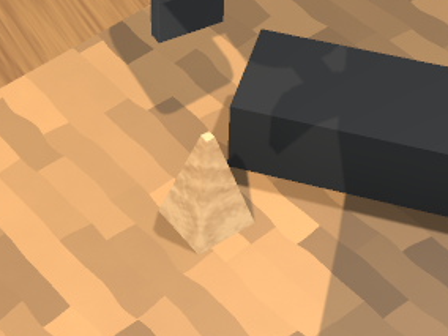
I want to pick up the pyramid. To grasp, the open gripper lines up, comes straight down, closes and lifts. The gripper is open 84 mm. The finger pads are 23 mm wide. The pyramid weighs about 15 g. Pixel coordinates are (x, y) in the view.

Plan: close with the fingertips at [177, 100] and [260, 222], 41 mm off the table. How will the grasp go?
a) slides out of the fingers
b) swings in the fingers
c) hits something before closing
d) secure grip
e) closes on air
d
